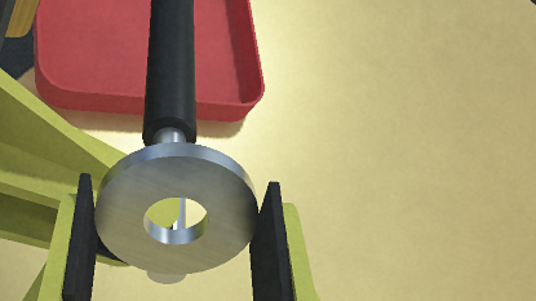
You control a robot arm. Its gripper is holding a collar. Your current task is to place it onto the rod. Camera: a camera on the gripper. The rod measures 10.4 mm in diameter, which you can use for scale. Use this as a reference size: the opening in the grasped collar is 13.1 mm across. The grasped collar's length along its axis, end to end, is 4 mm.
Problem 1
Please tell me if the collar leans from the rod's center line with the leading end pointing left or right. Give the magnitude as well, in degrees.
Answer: Left, 1°

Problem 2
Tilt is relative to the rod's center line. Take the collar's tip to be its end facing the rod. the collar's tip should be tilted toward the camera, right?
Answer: yes

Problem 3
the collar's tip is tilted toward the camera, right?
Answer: no

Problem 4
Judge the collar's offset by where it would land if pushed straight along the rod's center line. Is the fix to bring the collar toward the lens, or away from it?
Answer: Away from the lens, 32.5 mm.

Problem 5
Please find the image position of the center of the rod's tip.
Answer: [166, 273]

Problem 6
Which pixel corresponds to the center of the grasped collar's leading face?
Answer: [175, 206]

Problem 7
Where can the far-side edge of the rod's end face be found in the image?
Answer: [166, 284]

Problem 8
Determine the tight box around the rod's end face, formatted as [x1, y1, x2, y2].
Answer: [146, 262, 186, 284]

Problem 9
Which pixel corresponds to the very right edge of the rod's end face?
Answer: [186, 273]

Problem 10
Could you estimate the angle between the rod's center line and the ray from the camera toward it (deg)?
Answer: 57°

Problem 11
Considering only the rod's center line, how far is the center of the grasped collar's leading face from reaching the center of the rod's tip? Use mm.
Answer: 5.0 mm

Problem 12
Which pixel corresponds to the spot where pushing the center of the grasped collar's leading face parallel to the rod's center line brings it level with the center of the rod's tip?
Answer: [176, 188]

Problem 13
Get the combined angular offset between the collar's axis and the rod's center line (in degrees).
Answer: 7°
